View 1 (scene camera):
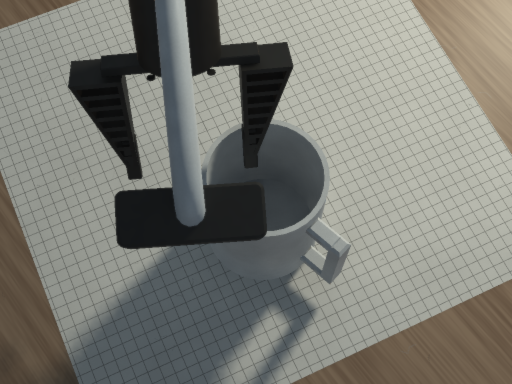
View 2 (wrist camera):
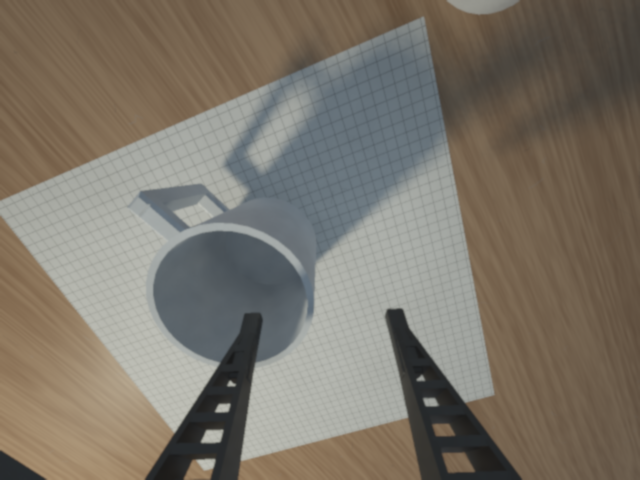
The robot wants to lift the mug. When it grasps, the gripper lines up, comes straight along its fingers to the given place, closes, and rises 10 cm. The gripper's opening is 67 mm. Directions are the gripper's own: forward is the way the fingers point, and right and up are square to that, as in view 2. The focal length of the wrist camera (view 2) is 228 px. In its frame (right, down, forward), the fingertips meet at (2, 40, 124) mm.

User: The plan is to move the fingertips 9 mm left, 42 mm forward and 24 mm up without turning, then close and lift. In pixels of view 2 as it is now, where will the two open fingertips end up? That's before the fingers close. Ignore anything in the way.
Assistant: (251, 232) and (361, 229)

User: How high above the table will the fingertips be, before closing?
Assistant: 60 mm

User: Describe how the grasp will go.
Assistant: It's held firmly, and lifts cleanly.
